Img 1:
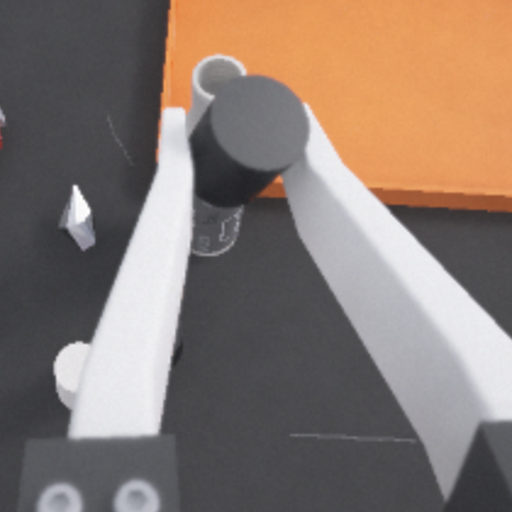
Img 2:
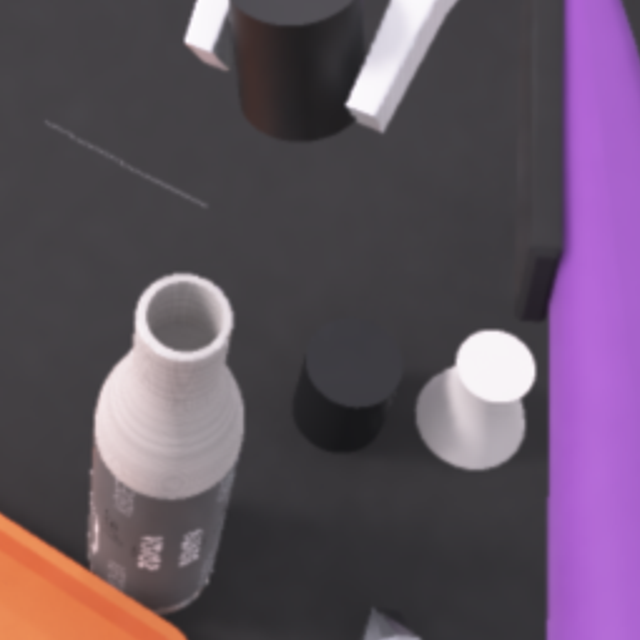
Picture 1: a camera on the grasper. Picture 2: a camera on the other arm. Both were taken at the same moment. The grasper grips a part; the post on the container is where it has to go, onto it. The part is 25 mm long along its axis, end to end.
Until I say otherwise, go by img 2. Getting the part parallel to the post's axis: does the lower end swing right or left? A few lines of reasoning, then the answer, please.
Lower end at [303, 95]
10 mm back along its center line: [299, 50]
If it were straight, that would be at [310, 60]
The difference has a component of 12.7 px left
At about 6.69 px/mm, that's 12.7 / 6.69 = 1.9 mm
Its upper end leans asin(1.9 / 10) = 11° that way, so its lower end points right
Final answer: Left

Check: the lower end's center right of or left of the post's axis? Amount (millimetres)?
Right, 11.7 mm

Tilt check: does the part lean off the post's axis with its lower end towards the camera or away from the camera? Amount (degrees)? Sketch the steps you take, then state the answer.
Lower end at [303, 95]
10 mm back along its center line: [299, 50]
If it were straight, that would be at [310, 60]
The difference has a component of 8.7 px away from the camera
At about 5.51 px/mm, that's 8.7 / 5.51 = 1.6 mm
Its upper end leans asin(1.6 / 10) = 9° that way, so its lower end points towards the camera
Final answer: Towards, 9°

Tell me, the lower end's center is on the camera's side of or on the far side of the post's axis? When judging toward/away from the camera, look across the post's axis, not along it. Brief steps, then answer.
Img 2: lower end at [303, 95], post at [184, 316]
Img 1: lower end at [223, 165], post at [219, 77]
Let g be the gap along the axis, d the offset away from img 2's camera, and s the offset to the right in img 2
s ≈ 11.7 mm
In img 2 it looks 36.2 mm out along the axis: 0.44 g + 0.9 d - 0.04 s = 36.2
In img 1 it looks -19.3 mm out along the axis: 0.55 g - 0.77 d - 0.34 s = -19.3
Solving: g = 17.3 mm, d = 32.3 mm
Final answer: Far side
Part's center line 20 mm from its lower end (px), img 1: [252, 130]
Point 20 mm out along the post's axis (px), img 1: [223, 32]
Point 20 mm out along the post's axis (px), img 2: [193, 256]
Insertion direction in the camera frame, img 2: [-0.03, 0.52, 0.85]
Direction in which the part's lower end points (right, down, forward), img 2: [0.13, 0.67, 0.73]
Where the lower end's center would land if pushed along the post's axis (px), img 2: [290, 153]
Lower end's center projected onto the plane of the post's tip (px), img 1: [219, 196]
